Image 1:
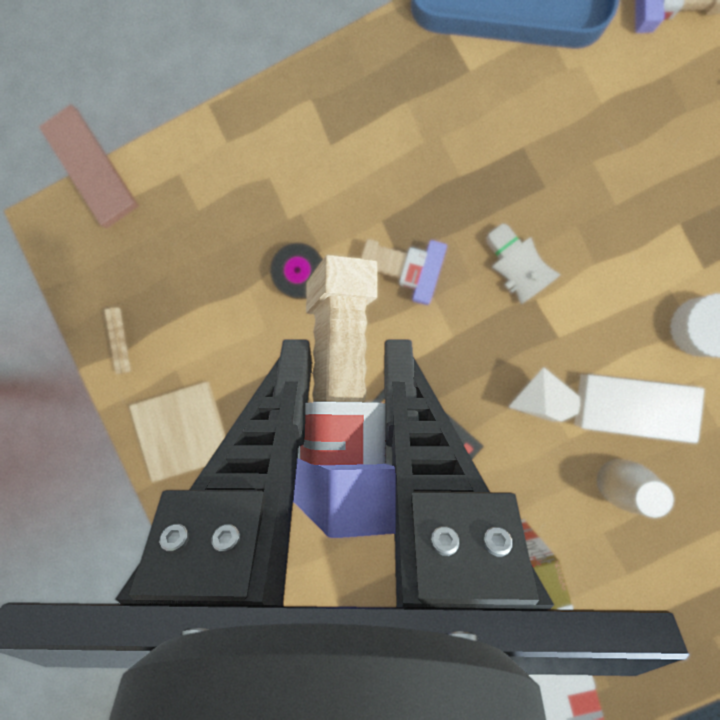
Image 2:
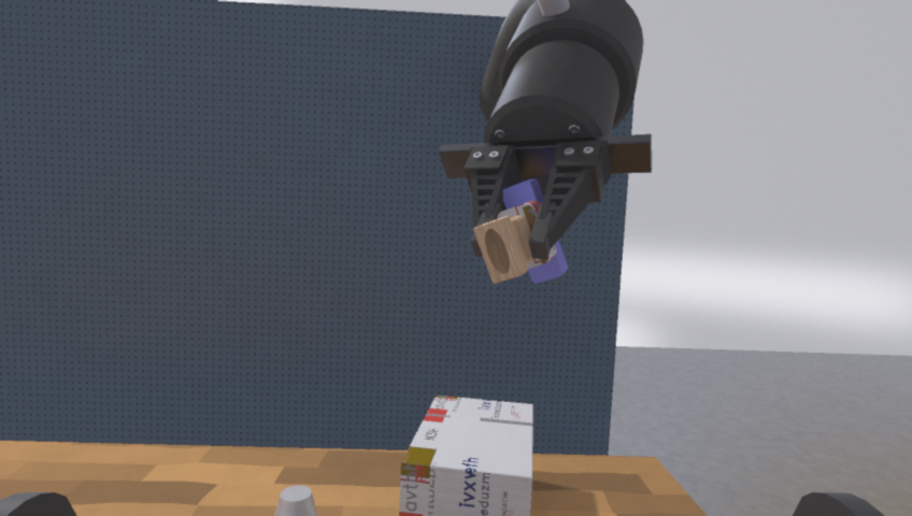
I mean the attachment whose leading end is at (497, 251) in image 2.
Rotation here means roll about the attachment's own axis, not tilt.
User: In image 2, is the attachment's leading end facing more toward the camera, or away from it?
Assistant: Toward
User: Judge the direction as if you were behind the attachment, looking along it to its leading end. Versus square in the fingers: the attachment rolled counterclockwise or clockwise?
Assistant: Clockwise
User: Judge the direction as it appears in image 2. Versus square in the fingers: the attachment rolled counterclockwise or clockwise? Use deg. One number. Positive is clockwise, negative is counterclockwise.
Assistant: -18.8
